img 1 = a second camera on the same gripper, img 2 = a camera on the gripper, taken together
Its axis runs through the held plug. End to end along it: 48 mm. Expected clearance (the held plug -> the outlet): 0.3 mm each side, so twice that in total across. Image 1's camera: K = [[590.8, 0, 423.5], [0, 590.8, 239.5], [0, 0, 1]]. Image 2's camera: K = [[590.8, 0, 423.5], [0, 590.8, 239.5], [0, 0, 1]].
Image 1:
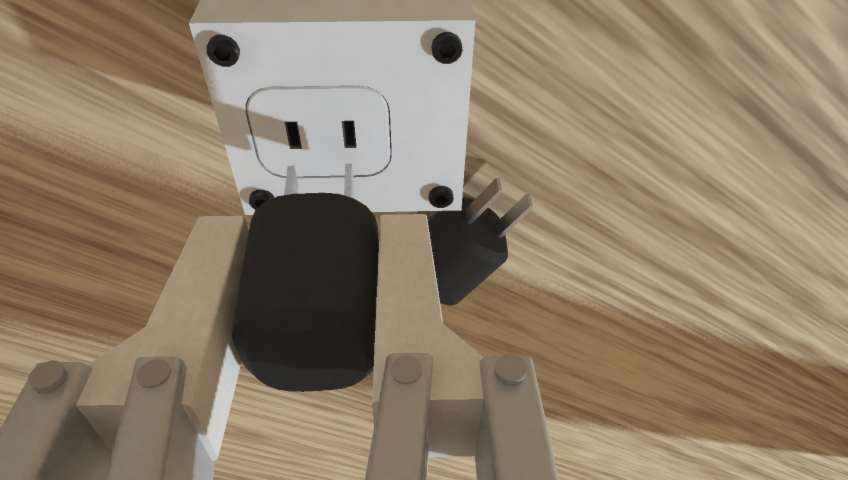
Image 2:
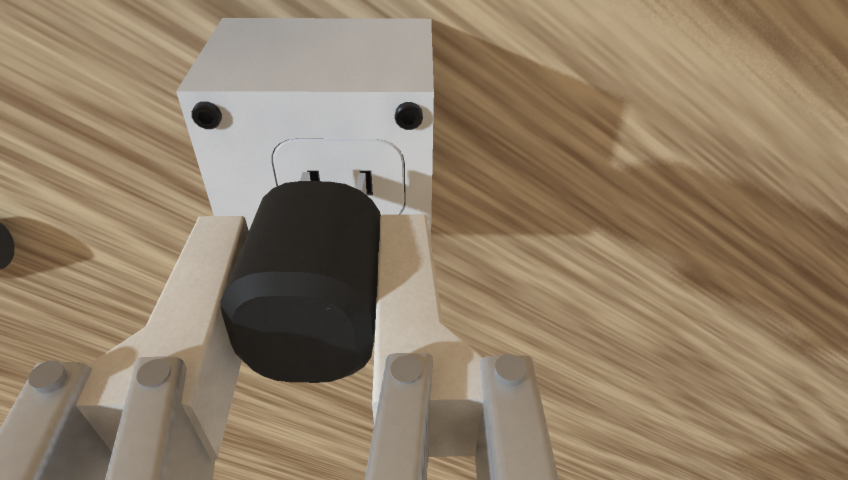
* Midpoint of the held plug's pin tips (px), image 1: (321, 173)
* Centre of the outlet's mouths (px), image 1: (321, 135)
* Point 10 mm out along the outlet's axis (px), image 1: (317, 162)
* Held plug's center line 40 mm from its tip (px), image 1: (311, 324)
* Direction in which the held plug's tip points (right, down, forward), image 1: [-0.07, -0.76, 0.65]
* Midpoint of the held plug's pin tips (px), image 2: (335, 183)
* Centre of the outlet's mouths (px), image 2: (340, 183)
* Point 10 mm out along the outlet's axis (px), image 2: (336, 209)
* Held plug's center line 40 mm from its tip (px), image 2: (304, 308)
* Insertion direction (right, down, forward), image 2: [-0.01, -0.67, 0.74]
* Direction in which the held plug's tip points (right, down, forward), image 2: [0.02, -0.63, 0.78]
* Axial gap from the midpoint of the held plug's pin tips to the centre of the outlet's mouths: 7.3 mm
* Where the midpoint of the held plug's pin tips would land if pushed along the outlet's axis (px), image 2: (338, 165)
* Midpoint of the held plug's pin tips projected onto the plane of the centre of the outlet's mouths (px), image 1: (324, 153)
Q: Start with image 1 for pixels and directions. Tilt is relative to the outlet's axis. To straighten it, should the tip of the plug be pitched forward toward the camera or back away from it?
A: The tip should be pitched back away from the camera.
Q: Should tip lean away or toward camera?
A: away
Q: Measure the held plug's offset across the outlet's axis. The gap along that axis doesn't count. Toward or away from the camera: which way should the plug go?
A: Toward the camera
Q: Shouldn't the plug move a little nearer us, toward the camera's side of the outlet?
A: Yes
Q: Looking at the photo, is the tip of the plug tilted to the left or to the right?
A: To the left.
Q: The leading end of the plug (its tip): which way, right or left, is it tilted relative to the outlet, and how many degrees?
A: Left, 2.2°
